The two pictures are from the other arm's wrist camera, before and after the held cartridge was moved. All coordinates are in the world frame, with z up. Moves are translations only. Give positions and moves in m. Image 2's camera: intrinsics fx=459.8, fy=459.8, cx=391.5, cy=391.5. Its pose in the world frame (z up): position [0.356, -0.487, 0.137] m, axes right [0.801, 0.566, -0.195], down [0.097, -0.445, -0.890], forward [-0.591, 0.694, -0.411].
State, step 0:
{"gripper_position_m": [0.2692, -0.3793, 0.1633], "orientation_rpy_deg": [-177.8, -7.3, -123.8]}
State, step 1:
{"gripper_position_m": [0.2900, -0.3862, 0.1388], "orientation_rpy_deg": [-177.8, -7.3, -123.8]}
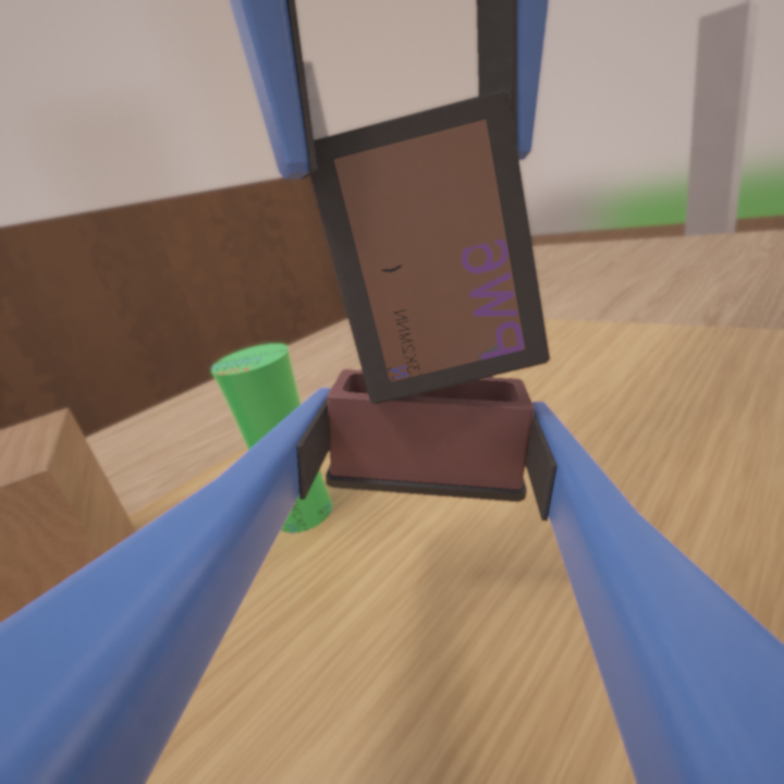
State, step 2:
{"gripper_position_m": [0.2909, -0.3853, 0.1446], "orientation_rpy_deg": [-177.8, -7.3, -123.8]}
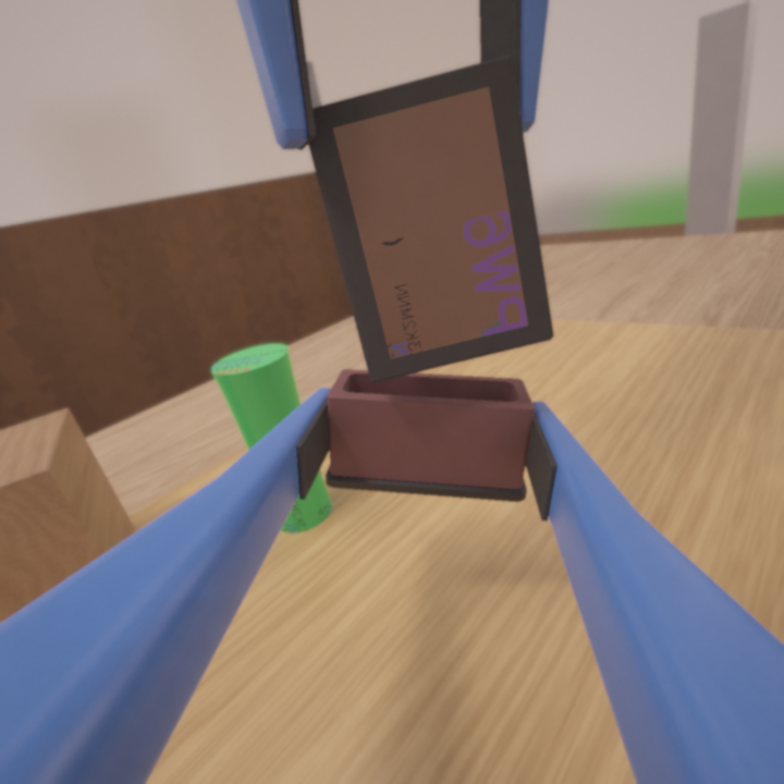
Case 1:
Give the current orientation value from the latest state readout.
[-177.8, -7.3, -123.8]

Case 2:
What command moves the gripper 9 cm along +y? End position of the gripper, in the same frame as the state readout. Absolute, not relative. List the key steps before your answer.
Now at [0.2909, -0.3853, 0.1446]
Move by [0.0000, 0.0900, 0.0000]
x: 0.2909 + 0.0000 = 0.2909
y: -0.3853 + 0.0900 = -0.2953
z: 0.1446 + 0.0000 = 0.1446
Final answer: [0.2909, -0.2953, 0.1446]

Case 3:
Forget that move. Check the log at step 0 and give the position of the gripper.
[0.2692, -0.3793, 0.1633]

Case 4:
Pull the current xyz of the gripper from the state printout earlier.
[0.2909, -0.3853, 0.1446]
